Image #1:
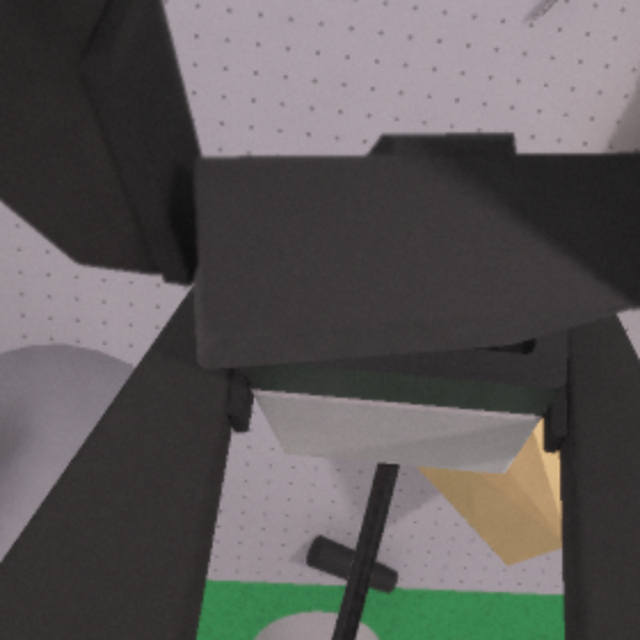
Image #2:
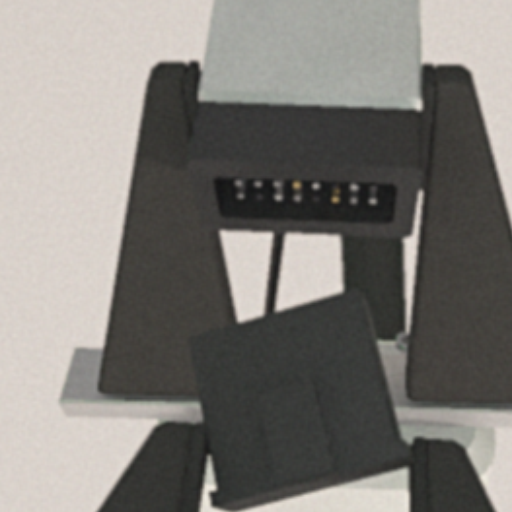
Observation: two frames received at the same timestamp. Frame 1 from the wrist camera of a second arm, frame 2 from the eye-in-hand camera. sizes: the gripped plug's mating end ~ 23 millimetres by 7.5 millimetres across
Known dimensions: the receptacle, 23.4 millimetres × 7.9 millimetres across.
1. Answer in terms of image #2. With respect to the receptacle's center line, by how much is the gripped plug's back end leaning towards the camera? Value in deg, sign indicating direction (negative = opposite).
-8

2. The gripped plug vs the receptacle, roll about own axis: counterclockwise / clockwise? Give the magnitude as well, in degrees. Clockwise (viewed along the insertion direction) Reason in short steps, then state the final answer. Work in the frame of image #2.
Across its leading end, its midline runs from (196, 346) to (364, 296)
Matched to the receptacle, that would run from (191, 339) to (365, 304)
So it's rolled about 13° counterclockwise
So: counterclockwise, 13 degrees

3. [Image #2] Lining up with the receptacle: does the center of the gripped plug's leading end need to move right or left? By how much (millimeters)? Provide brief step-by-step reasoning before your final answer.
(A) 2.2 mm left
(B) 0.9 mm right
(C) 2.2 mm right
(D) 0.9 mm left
Leading end at (279, 321), receptacle at (305, 201)
Gap along the axis ≈ 14.7 mm
Pushed straight in, it lands at (286, 230)
Its miss has a component of 16.6 px left
Scale that way ≈ 7.5 px/mm
Offset = 16.6 / 7.5 = 2.2 mm
So: C

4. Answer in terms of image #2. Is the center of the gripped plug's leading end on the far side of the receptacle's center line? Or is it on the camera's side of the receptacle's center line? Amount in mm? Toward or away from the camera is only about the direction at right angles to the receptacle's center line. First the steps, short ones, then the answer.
Image #2: leading end at (279, 321), receptacle at (305, 201)
Image #1: leading end at (361, 304), receptacle at (405, 300)
Let g be the gap along the axis, d the offset away from image #2's camera, and s the offset to the right in image #2
s ≈ -2.2 mm
In image #2 it looks 15.3 mm out along the axis: 0.76 g + 0.65 d + 0.01 s = 15.3
In image #1 it looks -0.5 mm out along the axis: 0.35 g - 0.93 d - 0.13 s = -0.5
Solving: g = 14.7 mm, d = 6.4 mm
So: far side, 6.4 mm

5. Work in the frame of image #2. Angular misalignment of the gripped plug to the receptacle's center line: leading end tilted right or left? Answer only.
left

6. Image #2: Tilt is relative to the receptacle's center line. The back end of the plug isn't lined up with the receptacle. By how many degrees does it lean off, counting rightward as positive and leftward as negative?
+16°

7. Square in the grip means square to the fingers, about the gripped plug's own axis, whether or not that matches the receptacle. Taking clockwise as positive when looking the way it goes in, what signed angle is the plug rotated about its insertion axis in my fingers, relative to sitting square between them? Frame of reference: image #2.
-15°
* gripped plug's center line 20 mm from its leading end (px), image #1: (449, 243)
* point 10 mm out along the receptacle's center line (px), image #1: (408, 255)
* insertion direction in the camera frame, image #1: [-0.05, 0.40, 0.91]
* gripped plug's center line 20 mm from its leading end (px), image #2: (312, 469)
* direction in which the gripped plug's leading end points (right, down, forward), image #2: [-0.22, -0.94, 0.25]
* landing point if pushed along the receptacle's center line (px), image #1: (366, 364)

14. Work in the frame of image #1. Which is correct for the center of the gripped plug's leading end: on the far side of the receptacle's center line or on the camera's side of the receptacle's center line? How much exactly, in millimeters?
camera's side, 5.9 mm

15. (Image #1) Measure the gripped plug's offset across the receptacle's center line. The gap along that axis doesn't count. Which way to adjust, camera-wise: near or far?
Far.
